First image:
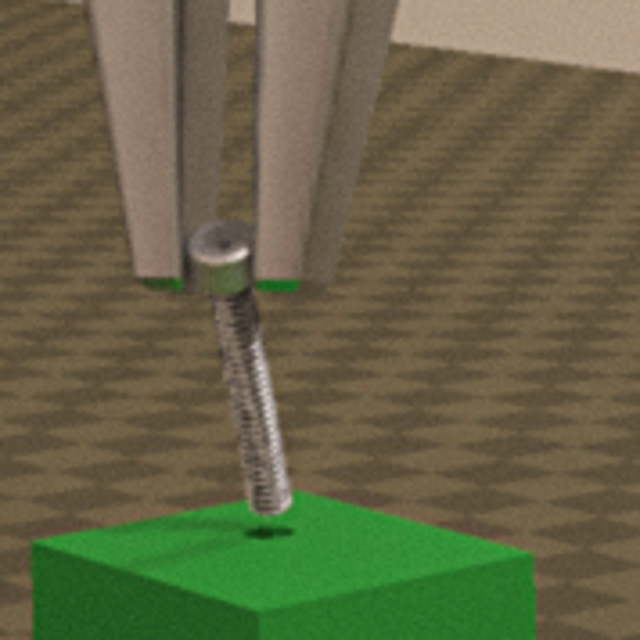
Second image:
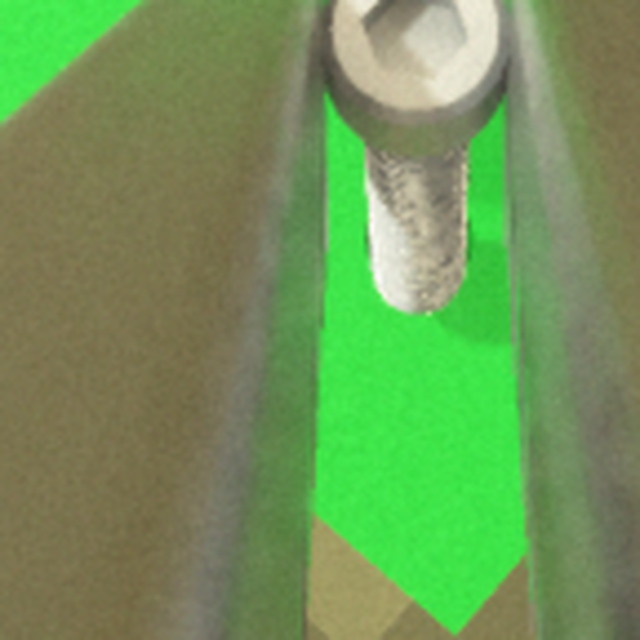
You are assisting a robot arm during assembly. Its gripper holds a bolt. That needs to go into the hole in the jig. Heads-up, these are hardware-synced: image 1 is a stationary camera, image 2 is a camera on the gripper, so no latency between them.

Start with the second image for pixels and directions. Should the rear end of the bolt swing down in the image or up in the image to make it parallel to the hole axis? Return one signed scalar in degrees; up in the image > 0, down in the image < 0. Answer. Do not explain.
-29

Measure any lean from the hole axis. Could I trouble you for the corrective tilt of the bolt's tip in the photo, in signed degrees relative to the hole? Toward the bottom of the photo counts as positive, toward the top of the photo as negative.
-29°

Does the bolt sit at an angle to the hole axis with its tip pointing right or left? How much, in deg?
0 degrees

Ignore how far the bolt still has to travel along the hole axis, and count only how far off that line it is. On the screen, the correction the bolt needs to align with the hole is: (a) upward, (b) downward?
(a) upward

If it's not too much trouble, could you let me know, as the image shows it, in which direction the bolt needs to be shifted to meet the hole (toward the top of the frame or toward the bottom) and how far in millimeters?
Toward the top of the frame, 1 mm
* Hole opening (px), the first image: (268, 532)
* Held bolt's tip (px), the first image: (270, 503)
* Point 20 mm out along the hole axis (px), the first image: (265, 386)
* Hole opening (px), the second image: (419, 239)
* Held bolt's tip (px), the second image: (418, 270)
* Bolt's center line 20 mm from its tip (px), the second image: (417, 180)
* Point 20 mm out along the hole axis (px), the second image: (419, 325)
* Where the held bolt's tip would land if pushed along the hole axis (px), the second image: (418, 255)
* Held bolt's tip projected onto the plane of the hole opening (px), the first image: (271, 530)

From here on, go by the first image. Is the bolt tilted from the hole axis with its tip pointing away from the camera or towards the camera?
Away

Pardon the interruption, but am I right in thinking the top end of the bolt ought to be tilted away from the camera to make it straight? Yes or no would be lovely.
Yes
